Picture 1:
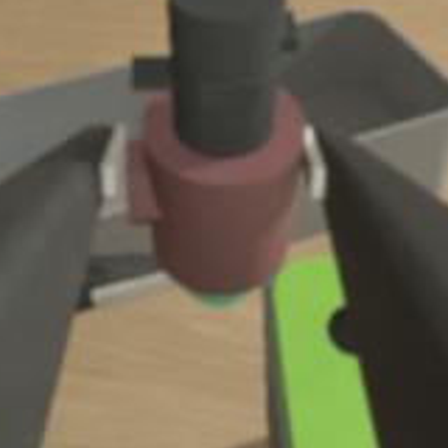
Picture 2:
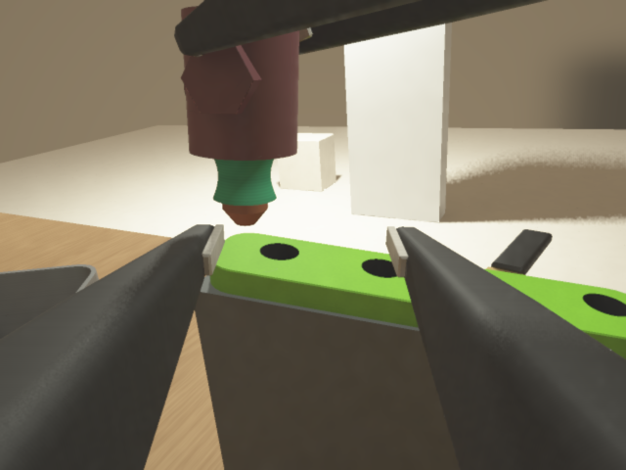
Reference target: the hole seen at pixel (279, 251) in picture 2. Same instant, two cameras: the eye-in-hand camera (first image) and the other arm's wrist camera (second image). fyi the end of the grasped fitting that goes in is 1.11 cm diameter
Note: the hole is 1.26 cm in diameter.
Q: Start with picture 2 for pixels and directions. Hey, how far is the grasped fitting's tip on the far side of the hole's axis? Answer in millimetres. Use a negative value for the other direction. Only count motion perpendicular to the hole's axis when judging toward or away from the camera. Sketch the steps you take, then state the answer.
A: Picture 2: leading end at [245, 223], hole at [279, 251]
Picture 1: leading end at [219, 289], hole at [355, 329]
Let g be the gap along the axis, d the offset away from picture 2's camera, and s the offset to the right in picture 2
s ≈ -9.7 mm
In picture 2 it looks 6.3 mm out along the axis: 0.9 g + 0.43 d + 0.02 s = 6.3
In picture 1 it looks -27.5 mm across the axis (right is positive): 0.78 d + 0.63 s = -27.5
Solving: g = 20.3 mm, d = -27.4 mm
Answer: -27.4
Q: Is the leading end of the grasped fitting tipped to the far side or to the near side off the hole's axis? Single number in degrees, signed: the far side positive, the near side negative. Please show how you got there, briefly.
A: Leading end at [245, 223]
30 mm back along its center line: [242, 95]
If it were straight, that would be at [249, 96]
The difference has a component of 1.8 px to the far side
At about 0.67 px/mm, that's 1.8 / 0.67 = 2.7 mm
Its tail end leans asin(2.7 / 30) = 5° that way, so its leading end points to the near side
Answer: -5
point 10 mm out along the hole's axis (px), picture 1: [359, 309]
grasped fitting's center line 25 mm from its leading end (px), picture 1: [221, 212]
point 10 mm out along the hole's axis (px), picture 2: [281, 222]
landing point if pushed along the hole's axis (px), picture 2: [243, 295]
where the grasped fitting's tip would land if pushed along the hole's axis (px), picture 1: [224, 332]
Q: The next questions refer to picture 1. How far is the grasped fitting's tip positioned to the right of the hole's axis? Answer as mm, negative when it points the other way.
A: -29.0
